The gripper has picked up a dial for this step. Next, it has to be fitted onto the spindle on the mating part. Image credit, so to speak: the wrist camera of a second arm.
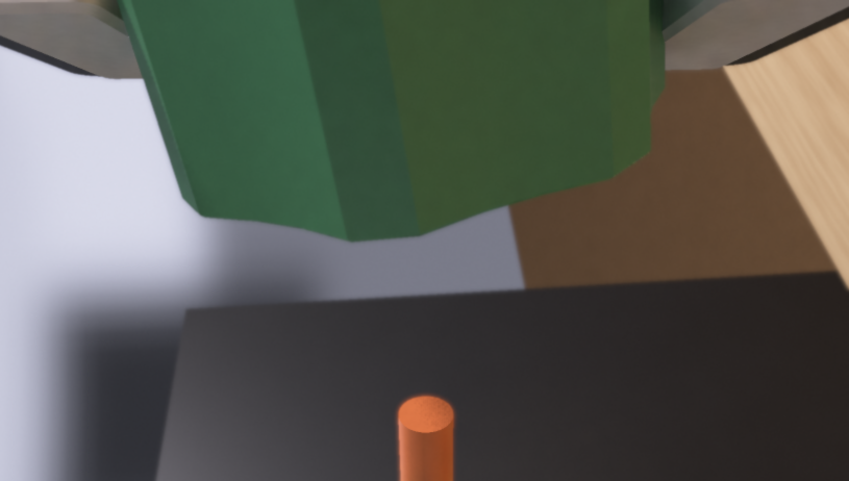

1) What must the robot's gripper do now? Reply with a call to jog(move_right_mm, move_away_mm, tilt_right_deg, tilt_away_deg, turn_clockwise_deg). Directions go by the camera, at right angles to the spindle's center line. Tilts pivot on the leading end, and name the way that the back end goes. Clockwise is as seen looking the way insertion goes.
jog(0.1, 1.9, 8, 0, 0)
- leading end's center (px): [420, 128]
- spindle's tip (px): [425, 413]
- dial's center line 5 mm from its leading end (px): [409, 59]
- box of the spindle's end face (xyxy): [398, 396, 453, 432]
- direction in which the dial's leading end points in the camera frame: [0.16, 0.87, 0.47]
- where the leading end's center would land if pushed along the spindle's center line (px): [424, 427]
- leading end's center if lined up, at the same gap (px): [422, 119]
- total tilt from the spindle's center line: 8 deg
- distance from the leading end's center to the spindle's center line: 2 mm
